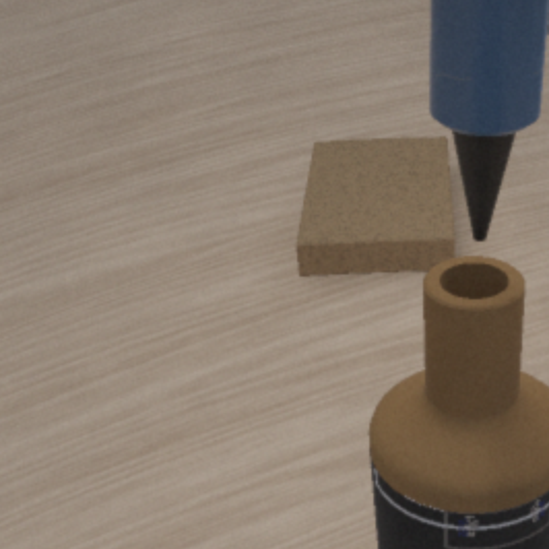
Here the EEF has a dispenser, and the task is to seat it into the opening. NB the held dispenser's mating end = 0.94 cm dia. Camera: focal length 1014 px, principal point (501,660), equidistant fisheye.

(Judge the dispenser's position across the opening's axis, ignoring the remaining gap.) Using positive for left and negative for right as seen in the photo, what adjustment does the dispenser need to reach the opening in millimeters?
+1 mm
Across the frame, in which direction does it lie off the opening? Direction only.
right
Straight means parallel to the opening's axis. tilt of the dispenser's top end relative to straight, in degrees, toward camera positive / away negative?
+2°
